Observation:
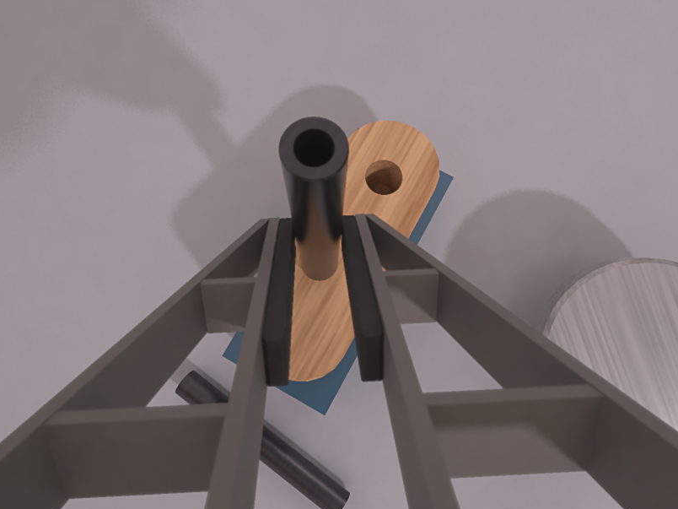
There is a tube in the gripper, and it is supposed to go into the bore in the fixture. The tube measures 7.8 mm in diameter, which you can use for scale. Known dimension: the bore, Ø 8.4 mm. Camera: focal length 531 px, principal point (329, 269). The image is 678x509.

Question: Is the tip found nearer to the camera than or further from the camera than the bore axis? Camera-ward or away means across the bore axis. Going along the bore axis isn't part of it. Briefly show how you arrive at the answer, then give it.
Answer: Tip at (319, 262), bore at (383, 177)
Gap along the axis ≈ 2.3 mm
Pushed straight in, it lands at (319, 265)
Its miss has a component of 96.7 px nearer to the camera
Scale that way ≈ 4.38 px/mm
Offset = 96.7 / 4.38 = 22.1 mm
Answer: nearer

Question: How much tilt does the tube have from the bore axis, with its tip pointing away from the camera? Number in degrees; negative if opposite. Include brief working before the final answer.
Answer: If it were straight, the tube would be seen about 13° from end-on
It's seen about 14° from end-on
Its tail end leans 14 - 13 = 1° further from the camera, so its tip points nearer to the camera
Answer: -1

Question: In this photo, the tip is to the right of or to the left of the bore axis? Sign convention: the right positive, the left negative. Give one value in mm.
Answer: -10.8
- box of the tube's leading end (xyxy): [300, 244, 337, 280]
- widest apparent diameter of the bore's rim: 38 px
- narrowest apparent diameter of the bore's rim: 35 px
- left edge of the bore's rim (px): (365, 174)
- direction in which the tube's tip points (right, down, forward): [-0.01, 0.22, 0.98]
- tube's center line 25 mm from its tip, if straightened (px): (317, 226)
